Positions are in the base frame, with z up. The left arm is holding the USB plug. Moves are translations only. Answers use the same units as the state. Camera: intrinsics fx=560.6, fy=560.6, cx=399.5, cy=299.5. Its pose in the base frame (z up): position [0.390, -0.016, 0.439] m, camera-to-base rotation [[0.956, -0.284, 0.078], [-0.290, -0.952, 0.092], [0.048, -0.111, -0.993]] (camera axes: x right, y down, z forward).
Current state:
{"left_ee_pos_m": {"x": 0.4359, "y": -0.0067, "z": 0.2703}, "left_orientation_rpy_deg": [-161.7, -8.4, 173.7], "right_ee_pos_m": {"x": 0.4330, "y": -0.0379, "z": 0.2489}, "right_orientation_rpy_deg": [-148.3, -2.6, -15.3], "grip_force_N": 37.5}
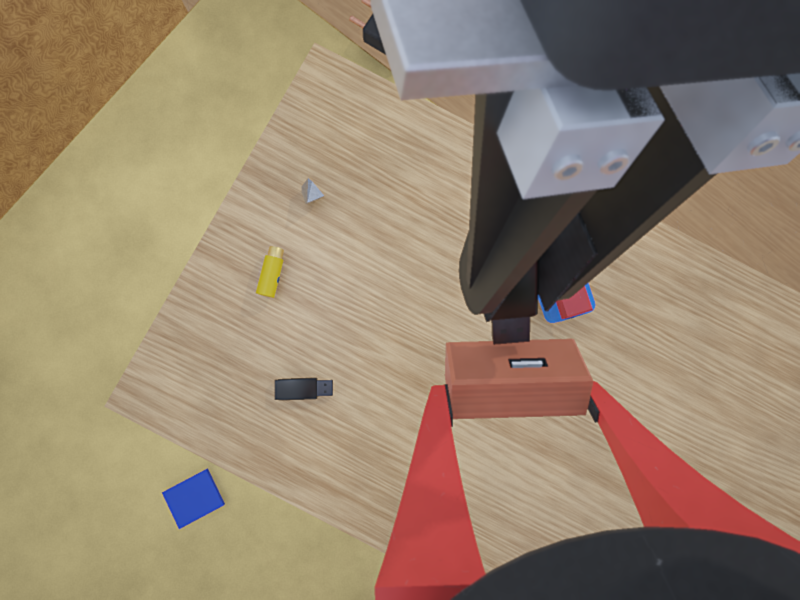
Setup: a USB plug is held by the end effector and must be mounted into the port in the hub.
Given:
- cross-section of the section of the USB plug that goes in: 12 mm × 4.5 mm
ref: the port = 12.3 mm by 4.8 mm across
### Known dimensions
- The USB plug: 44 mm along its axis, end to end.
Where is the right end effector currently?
{"x": 0.4330, "y": -0.0379, "z": 0.2489}
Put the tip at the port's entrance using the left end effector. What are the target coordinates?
{"x": 0.4381, "y": -0.0154, "z": 0.2739}
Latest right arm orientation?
[-148.3, -2.6, -15.3]
